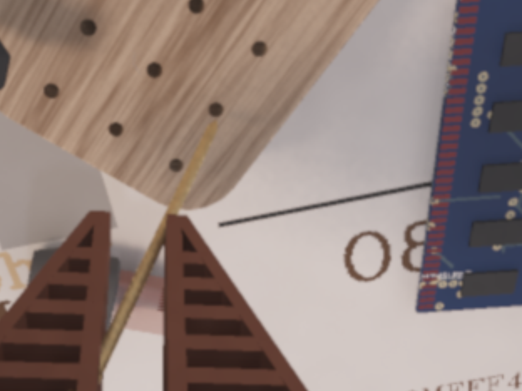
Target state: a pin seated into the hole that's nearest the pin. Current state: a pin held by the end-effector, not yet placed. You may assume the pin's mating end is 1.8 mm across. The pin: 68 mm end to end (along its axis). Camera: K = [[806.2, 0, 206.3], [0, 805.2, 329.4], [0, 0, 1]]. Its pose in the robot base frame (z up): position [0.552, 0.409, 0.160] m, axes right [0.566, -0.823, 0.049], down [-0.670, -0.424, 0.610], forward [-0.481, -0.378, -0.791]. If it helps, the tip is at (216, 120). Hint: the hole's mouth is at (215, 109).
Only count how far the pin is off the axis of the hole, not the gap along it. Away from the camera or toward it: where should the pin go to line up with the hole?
Toward it
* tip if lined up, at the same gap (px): (216, 116)

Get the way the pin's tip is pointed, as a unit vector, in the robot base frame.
[0.22, -0.19, -0.96]

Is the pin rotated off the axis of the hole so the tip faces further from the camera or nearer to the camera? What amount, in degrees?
nearer, 2°

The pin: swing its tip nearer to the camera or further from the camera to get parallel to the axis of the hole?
further
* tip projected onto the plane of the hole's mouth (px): (215, 113)
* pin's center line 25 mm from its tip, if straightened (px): (226, 189)

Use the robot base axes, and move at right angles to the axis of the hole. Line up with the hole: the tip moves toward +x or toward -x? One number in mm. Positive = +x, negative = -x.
1

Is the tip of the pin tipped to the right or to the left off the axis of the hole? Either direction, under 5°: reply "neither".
right
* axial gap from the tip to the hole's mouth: 3 mm
